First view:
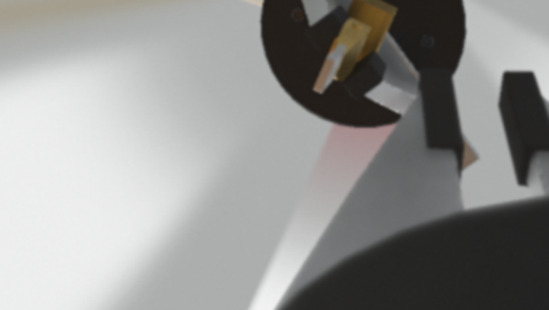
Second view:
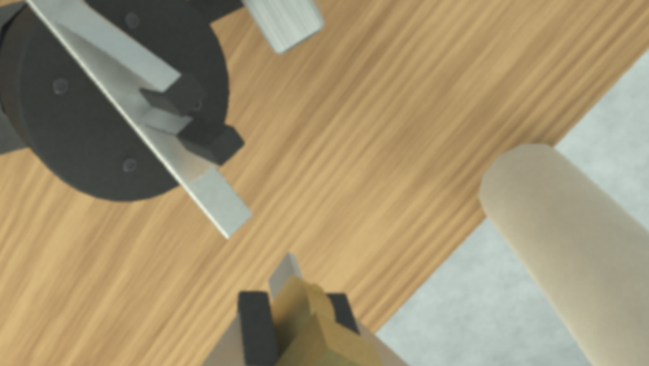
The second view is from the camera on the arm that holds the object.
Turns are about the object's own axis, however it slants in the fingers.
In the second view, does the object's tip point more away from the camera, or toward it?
away

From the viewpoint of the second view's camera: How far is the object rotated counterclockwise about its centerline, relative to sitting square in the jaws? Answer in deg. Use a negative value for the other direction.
-29

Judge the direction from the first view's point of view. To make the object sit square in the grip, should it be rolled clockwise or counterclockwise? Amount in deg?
clockwise, 29°

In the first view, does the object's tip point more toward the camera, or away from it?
toward

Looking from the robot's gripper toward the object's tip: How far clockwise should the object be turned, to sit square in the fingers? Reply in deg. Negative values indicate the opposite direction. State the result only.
-29
